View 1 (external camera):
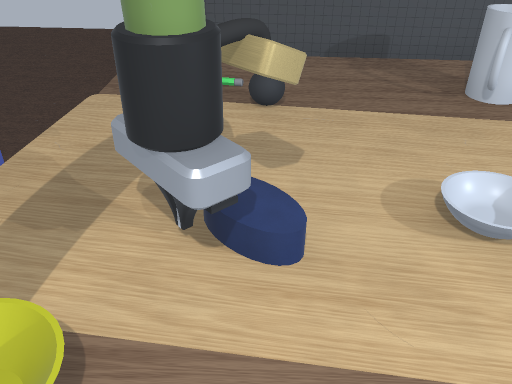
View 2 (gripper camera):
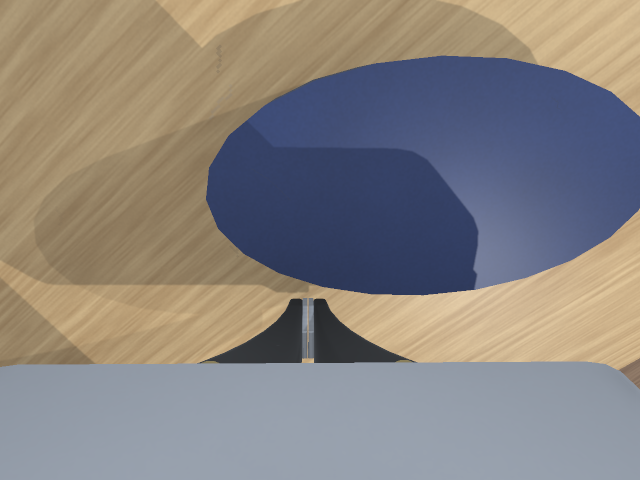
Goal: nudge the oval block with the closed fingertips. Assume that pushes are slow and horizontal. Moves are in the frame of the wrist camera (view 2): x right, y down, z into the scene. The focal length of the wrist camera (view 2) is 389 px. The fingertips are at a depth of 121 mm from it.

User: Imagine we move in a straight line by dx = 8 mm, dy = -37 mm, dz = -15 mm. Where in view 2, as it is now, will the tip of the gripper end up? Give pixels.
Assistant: [336, 182]

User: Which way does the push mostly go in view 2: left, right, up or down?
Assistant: up

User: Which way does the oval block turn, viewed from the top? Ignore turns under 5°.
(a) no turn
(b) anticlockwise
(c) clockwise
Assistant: c

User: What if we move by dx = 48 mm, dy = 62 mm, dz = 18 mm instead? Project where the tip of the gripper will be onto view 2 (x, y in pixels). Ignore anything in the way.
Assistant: [443, 474]
